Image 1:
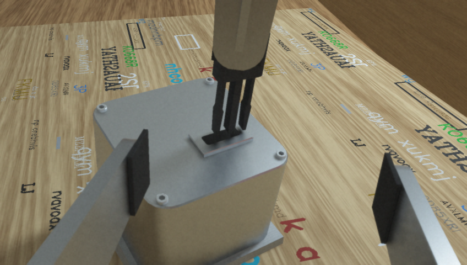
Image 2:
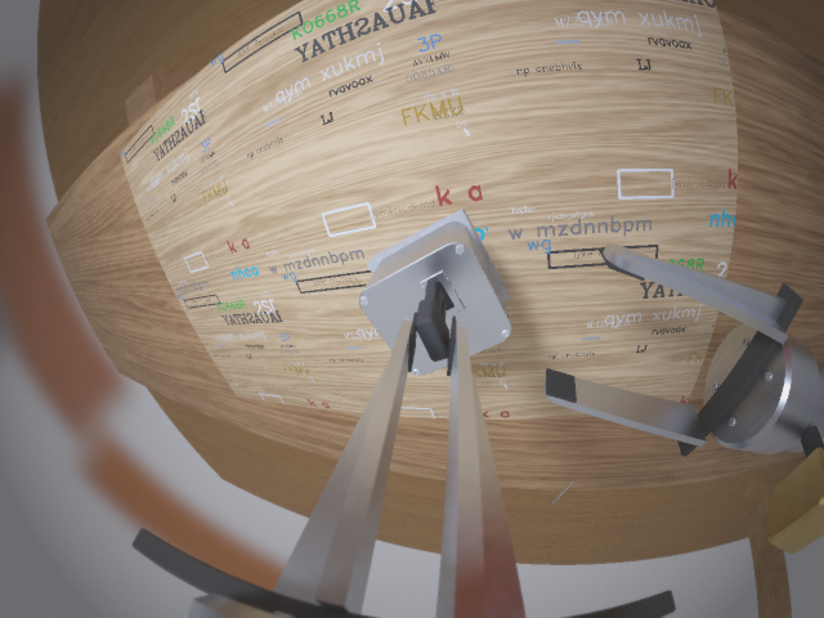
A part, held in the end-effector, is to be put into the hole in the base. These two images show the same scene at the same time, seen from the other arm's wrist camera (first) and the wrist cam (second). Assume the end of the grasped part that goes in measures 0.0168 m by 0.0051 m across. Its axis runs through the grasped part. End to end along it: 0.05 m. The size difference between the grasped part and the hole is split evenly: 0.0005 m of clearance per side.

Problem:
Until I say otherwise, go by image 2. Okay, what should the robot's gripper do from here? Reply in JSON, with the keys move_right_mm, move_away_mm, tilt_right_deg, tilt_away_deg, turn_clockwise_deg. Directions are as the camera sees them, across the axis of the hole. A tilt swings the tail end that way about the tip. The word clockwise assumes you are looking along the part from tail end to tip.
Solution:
{"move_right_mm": 3.4, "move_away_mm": 3.3, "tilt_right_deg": 0, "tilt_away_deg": 0, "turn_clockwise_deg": -8}
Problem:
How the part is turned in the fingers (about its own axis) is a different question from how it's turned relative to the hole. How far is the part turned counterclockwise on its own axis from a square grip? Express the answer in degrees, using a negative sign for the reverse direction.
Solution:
27
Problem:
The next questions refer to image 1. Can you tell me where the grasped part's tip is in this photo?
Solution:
[228, 129]
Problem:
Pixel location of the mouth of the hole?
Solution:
[221, 135]
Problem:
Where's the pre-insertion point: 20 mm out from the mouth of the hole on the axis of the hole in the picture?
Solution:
[226, 99]
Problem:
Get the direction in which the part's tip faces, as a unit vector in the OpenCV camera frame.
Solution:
[-0.12, 0.76, 0.64]
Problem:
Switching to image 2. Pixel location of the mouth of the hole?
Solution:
[442, 296]
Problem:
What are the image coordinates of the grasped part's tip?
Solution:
[437, 291]
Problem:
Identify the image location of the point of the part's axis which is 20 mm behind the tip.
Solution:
[435, 308]
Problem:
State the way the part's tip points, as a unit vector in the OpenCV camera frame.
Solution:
[0.11, -0.46, 0.88]
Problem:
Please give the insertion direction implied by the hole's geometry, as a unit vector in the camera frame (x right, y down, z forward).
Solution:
[0.11, -0.46, 0.88]
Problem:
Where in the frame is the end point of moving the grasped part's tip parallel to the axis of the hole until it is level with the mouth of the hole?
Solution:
[437, 290]
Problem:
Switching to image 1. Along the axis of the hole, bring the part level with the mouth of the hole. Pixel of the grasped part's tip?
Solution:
[228, 131]
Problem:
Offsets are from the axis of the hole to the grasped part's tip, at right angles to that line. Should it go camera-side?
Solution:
Yes.
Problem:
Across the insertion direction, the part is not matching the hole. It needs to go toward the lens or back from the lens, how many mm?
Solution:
Toward the lens, 3.6 mm.
